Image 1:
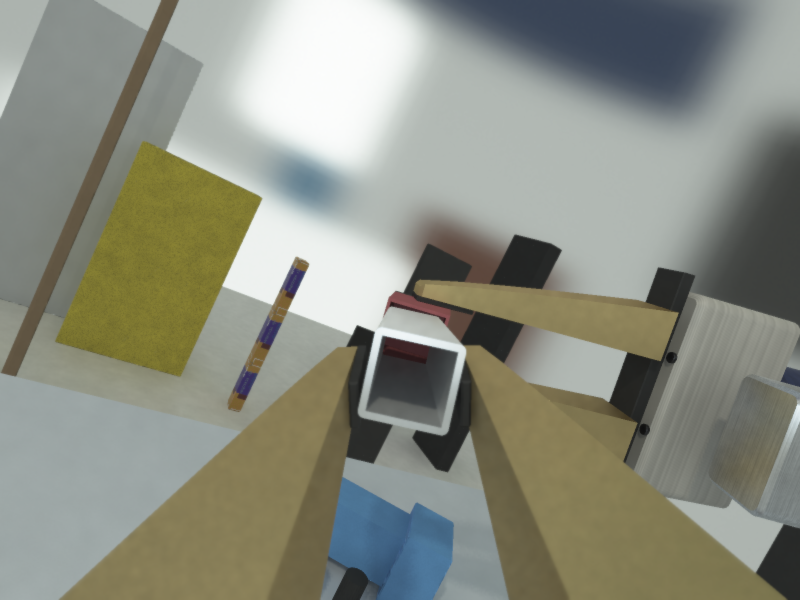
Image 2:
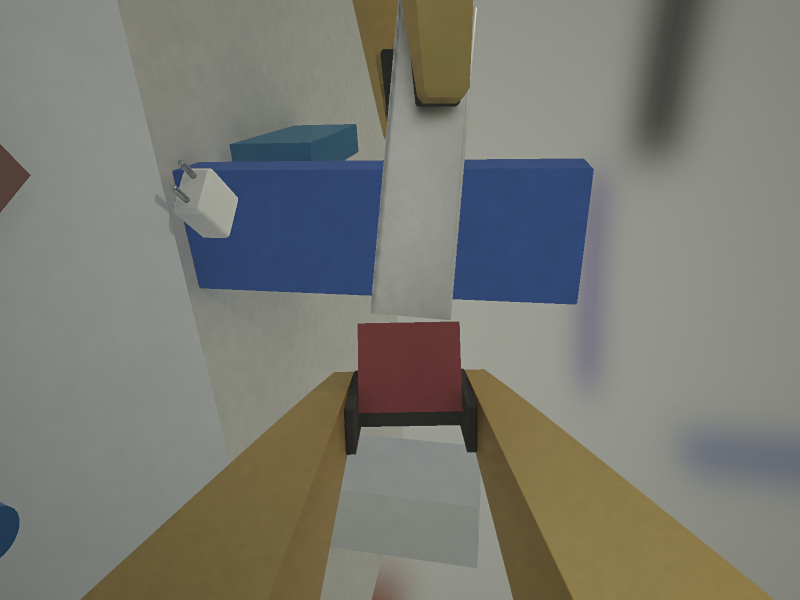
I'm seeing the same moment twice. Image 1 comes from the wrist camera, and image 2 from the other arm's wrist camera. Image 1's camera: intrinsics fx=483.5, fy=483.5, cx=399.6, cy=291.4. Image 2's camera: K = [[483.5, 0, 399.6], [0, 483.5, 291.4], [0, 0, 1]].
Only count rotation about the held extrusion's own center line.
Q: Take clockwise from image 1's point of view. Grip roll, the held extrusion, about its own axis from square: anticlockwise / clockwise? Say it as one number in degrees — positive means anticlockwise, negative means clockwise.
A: -13
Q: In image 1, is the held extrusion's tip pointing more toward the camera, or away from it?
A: Away
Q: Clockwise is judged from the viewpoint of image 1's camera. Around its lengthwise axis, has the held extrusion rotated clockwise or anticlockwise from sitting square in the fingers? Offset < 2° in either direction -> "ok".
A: Clockwise
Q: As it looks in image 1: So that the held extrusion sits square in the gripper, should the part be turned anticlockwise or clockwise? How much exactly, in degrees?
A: Anticlockwise, 13°
